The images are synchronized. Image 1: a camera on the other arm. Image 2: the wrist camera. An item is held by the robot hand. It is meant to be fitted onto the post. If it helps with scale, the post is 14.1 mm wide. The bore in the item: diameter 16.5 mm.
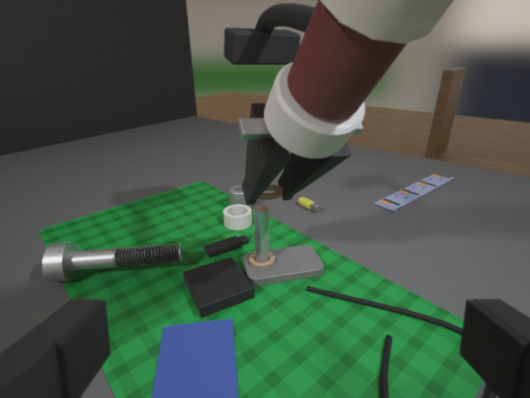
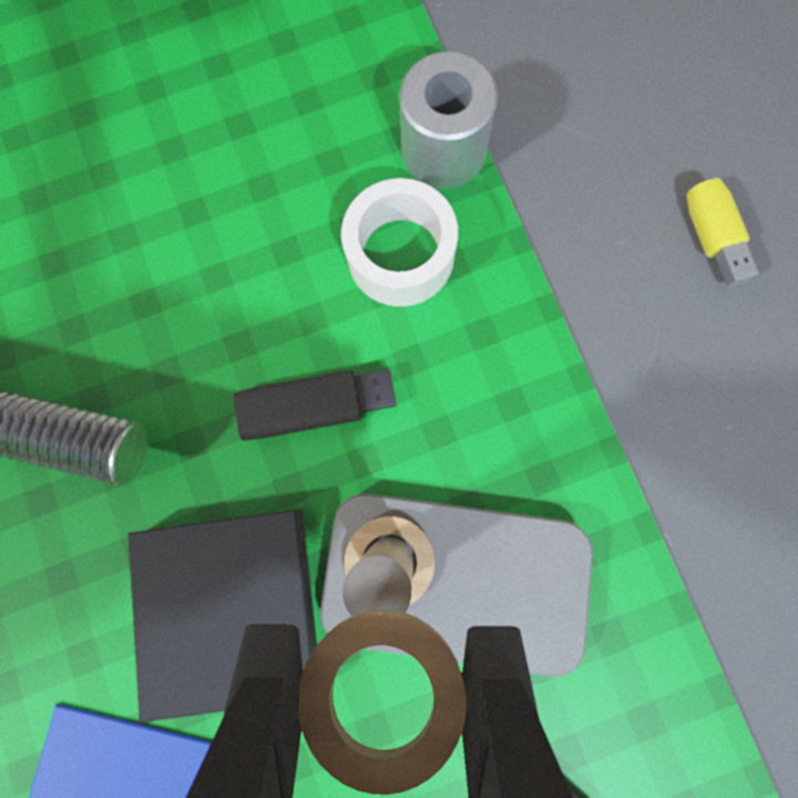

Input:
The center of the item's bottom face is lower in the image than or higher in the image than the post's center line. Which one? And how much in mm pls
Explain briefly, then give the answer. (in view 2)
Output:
Leading end at (383, 694), post at (377, 591)
Gap along the axis ≈ 20.7 mm
Pushed straight on, it lands at (388, 661)
Its miss has a component of 69.4 px down in the image
Scale that way ≈ 5.24 px/mm
Offset = 69.4 / 5.24 = 13.2 mm
So: 13.2 mm lower
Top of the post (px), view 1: (261, 208)
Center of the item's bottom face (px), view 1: (268, 193)
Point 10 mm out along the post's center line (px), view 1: (261, 199)
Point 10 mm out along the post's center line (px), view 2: (373, 599)
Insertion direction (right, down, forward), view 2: [0.03, 0.17, 0.99]
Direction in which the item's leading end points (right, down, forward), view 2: [0.05, 0.21, 0.98]
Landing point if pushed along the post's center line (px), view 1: (268, 214)

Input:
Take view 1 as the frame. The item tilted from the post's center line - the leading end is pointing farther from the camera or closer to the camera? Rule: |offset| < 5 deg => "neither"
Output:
neither

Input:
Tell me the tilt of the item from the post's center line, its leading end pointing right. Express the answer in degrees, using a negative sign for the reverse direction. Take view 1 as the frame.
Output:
2
